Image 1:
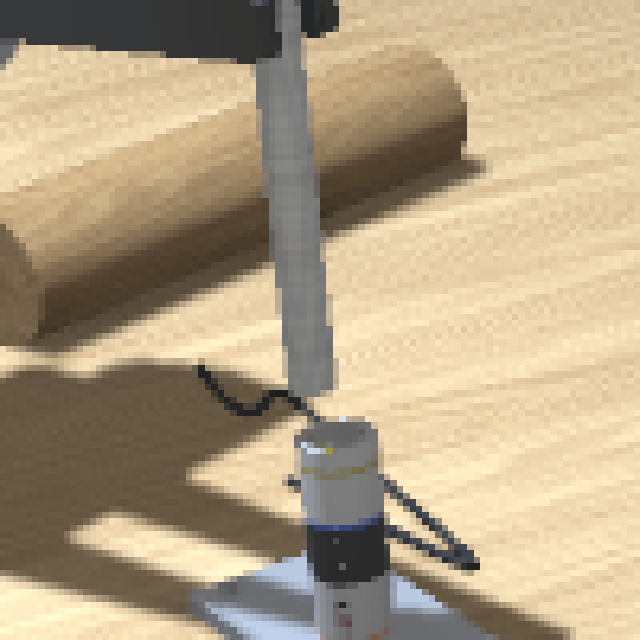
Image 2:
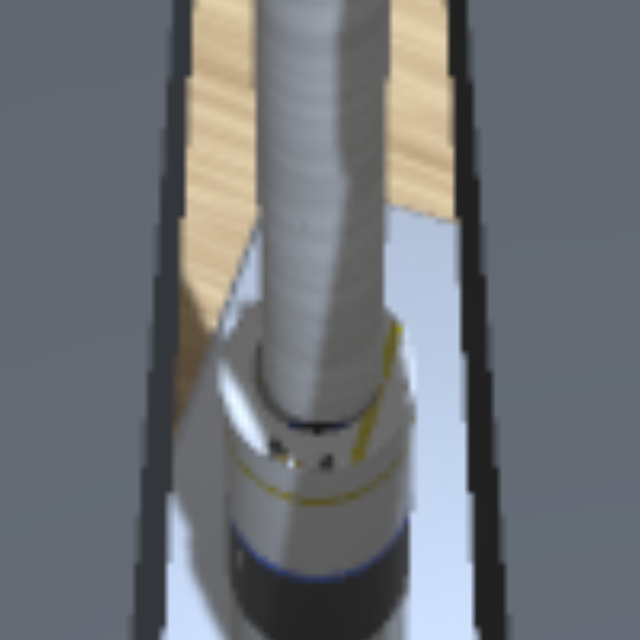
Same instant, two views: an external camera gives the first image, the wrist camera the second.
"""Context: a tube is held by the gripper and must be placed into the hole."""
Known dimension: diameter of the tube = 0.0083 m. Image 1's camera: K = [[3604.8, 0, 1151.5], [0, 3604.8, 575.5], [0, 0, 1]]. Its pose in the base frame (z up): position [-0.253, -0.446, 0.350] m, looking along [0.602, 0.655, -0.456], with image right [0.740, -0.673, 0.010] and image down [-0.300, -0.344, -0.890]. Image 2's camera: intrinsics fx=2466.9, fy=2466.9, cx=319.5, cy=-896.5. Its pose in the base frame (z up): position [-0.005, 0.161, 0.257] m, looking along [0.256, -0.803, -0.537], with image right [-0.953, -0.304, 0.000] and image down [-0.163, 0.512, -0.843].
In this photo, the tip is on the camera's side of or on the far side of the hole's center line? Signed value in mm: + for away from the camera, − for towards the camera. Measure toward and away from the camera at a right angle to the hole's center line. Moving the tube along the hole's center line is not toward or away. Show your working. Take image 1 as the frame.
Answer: Image 1: tip at (312, 387), hole at (336, 433)
Image 2: tip at (322, 363), hole at (318, 368)
Let g be the gap along the axis, d the offset away from image 1's camera, and s the offset to the right in image 1
s ≈ -3.2 mm
In image 1 it looks 8.2 mm out along the axis: 0.91 g + 0.41 d = 8.2
In image 2 it looks 0.3 mm out along the axis: 0.51 g - 0.6 d + 0.62 s = 0.3
Solving: g = 7.8 mm, d = 2.8 mm
Answer: 2.8
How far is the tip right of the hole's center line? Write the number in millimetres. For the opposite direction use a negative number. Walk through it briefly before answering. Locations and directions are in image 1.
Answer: Tip at (312, 387), hole at (336, 433)
Gap along the axis ≈ 7.8 mm
Pushed straight in, it lands at (316, 428)
Its miss has a component of 19.0 px left
Scale that way ≈ 5.92 px/mm
Offset = 19.0 / 5.92 = 3.2 mm
Answer: -3.2
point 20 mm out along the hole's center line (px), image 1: (325, 326)
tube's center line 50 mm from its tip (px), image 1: (283, 112)
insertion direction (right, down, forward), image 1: [-0.01, 0.89, 0.46]
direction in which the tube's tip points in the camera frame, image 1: [-0.01, 0.89, 0.45]
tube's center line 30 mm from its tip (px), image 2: (321, 88)
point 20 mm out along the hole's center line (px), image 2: (318, 200)
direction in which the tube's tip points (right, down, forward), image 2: [0.00, 0.84, 0.54]
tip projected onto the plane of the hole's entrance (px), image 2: (322, 426)
